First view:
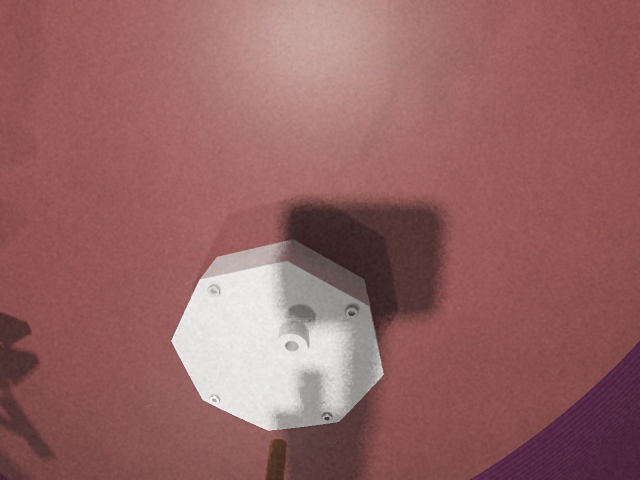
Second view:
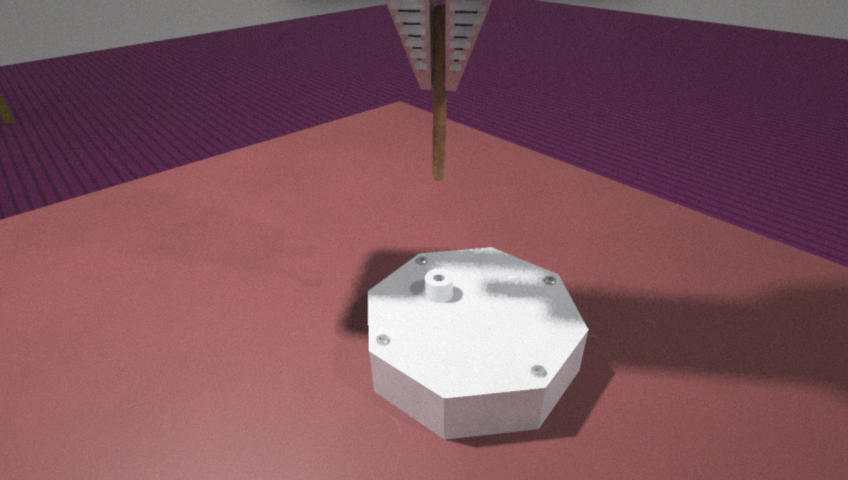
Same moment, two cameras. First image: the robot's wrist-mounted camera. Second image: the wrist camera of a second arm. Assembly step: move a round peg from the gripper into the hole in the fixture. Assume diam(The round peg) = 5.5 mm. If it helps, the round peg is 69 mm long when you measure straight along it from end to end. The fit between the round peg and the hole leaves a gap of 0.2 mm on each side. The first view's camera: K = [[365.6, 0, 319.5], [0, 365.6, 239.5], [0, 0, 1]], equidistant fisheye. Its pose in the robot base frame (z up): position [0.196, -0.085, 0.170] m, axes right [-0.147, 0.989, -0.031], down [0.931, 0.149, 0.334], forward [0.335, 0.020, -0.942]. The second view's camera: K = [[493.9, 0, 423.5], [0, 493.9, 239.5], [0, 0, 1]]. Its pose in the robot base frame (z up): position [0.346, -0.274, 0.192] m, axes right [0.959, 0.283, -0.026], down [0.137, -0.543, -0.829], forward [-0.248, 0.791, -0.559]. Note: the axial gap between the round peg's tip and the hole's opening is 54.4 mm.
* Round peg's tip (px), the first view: (278, 441)
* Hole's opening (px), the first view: (291, 346)
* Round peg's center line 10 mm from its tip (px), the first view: (275, 466)
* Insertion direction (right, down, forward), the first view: [0.03, -0.33, 0.94]
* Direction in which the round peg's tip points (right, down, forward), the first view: [0.00, -0.36, 0.93]
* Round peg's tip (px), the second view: (438, 178)
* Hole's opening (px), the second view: (439, 277)
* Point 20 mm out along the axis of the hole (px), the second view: (438, 244)
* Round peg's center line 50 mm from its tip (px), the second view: (440, 60)
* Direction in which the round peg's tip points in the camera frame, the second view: [0.00, 0.84, 0.54]
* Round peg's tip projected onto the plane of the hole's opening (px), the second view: (439, 276)
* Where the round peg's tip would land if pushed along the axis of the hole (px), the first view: (293, 346)
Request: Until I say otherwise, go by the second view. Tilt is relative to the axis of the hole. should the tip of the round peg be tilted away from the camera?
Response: yes
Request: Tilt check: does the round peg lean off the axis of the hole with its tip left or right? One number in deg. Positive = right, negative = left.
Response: -2
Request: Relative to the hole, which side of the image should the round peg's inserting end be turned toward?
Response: Right
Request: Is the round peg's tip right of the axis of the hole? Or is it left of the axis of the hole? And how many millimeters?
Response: Right, 0.2 mm
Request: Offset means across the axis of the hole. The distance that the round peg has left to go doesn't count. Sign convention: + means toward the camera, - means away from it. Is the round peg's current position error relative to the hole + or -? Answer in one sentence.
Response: The error is -.
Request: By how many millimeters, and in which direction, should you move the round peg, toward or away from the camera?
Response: 0.8 mm toward the camera
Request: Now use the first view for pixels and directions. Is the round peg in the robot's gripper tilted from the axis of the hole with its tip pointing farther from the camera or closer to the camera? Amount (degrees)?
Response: Closer, 1 degree
